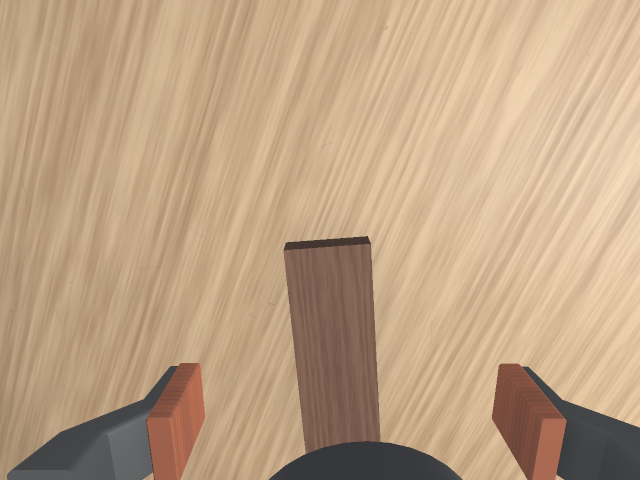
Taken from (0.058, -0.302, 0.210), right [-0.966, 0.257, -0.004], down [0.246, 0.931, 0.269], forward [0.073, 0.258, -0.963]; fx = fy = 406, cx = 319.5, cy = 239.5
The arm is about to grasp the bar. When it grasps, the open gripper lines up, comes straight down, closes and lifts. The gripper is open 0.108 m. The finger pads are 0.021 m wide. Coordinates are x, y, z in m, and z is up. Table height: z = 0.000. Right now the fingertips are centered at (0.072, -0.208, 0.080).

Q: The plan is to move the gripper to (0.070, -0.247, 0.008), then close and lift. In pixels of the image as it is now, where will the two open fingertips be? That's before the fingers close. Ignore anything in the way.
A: (221, 240) and (430, 240)

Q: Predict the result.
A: It's held firmly, and lifts cleanly.
